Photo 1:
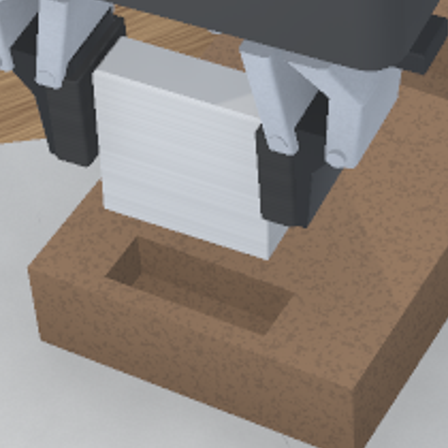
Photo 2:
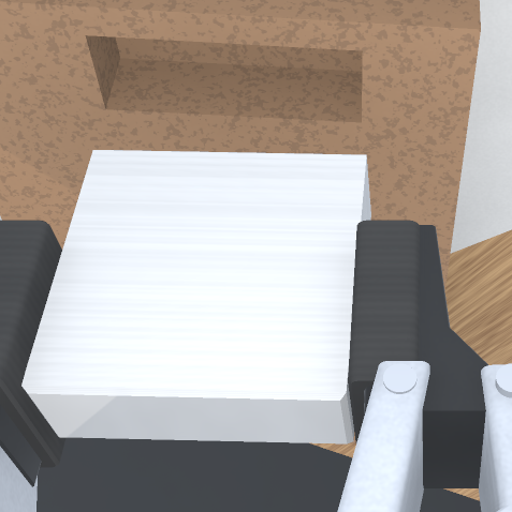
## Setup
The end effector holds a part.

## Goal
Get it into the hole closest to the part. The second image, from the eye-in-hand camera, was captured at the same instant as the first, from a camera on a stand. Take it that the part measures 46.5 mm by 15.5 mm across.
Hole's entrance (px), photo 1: (199, 284)
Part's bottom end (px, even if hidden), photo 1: (198, 217)
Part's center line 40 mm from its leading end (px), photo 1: (193, 101)
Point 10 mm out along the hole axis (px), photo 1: (196, 258)
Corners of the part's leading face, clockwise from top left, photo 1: (133, 176), (288, 224), (266, 259), (109, 209)
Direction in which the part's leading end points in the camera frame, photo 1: [-0.02, 0.69, 0.72]
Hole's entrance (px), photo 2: (229, 81)
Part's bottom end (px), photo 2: (238, 179)
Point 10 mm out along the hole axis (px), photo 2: (223, 119)
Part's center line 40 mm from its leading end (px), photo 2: (201, 374)
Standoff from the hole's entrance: 17.6 mm
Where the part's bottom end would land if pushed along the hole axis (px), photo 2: (249, 111)
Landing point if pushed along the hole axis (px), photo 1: (203, 263)
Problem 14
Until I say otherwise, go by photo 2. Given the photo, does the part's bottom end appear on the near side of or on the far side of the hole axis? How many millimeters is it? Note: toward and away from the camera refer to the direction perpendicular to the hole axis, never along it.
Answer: Far side, 6.3 mm
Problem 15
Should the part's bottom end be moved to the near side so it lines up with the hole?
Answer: Yes
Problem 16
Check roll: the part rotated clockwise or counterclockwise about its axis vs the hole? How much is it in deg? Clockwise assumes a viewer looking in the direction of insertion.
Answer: Counterclockwise, 4°
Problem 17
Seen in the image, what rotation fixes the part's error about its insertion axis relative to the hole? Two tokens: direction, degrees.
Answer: clockwise 4
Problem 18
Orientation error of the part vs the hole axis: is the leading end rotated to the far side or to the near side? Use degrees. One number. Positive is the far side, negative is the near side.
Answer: -2
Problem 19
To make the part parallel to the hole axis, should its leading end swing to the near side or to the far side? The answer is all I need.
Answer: Far side
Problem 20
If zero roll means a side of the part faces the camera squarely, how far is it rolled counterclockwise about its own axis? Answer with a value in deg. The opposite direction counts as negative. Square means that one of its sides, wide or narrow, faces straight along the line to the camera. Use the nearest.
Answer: 16
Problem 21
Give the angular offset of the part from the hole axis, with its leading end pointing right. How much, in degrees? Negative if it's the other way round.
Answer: 1
